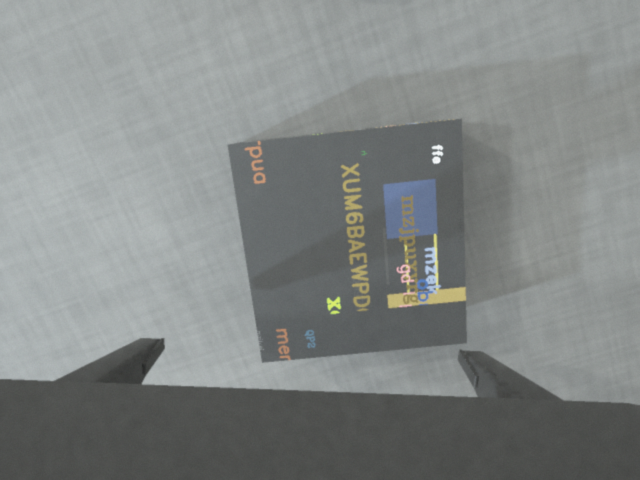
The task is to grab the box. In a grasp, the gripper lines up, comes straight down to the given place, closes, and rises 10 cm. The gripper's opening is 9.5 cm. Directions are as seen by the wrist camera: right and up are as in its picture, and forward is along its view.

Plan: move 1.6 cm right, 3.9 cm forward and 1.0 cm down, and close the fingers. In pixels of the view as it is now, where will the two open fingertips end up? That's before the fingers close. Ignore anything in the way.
[237, 345] and [466, 354]

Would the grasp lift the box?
No

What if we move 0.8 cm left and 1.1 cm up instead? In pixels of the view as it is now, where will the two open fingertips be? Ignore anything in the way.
[141, 308] and [434, 320]

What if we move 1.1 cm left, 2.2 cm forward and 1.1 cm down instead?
[157, 359] and [411, 369]

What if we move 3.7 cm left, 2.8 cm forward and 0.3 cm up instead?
[95, 317] and [339, 326]

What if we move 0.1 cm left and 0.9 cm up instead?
[162, 315] and [455, 326]

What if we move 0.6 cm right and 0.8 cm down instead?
[182, 368] and [475, 379]

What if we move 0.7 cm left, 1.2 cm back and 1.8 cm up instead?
[127, 292] and [449, 304]

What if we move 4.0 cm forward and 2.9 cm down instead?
[200, 388] and [428, 397]
